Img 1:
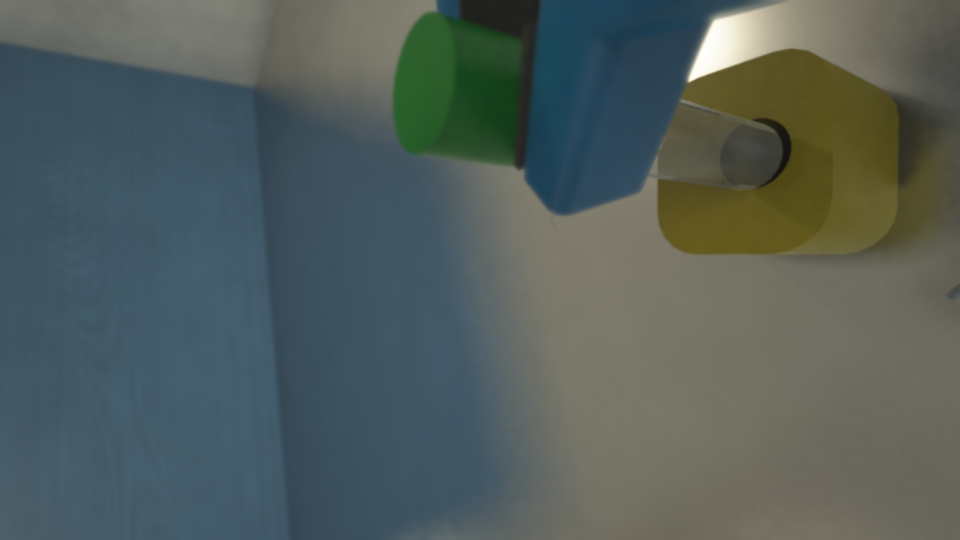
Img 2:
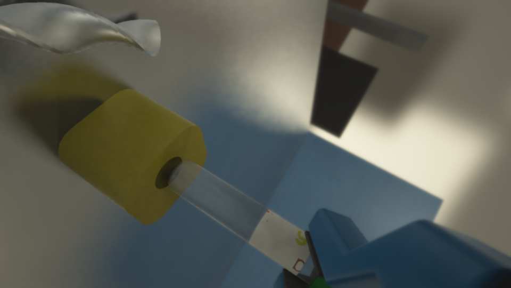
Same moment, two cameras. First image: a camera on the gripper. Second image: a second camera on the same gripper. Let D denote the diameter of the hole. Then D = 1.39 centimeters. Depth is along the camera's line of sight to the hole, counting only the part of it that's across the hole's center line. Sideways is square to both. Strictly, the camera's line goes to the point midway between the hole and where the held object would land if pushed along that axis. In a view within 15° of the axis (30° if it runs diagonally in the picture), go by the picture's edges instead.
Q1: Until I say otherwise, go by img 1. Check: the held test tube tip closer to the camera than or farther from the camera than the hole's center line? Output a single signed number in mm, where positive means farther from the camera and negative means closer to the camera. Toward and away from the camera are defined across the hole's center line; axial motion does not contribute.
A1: -2
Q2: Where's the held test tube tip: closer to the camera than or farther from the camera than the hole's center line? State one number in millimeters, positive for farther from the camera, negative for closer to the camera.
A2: -2
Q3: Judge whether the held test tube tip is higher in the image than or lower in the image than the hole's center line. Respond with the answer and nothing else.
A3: Lower
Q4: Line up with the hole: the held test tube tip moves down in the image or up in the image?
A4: Up
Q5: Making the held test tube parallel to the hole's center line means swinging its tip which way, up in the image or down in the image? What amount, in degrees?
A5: 0 degrees
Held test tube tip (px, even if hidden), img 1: (749, 157)
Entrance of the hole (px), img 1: (753, 153)
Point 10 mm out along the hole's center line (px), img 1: (726, 147)
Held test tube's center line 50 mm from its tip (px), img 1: (557, 115)
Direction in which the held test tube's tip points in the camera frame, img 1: [0.83, -0.01, 0.56]
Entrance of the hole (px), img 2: (169, 172)
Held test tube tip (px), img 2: (179, 173)
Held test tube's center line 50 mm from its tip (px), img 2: (299, 252)
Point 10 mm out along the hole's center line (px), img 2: (190, 186)
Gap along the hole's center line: 4 mm
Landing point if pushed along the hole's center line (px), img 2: (171, 168)
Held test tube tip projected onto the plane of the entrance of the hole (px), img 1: (760, 160)
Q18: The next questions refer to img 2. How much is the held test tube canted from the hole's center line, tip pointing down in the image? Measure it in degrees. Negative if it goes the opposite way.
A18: 0
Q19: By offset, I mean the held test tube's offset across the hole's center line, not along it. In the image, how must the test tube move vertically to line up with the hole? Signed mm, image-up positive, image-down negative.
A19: -2 mm
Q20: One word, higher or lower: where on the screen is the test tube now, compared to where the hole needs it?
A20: higher
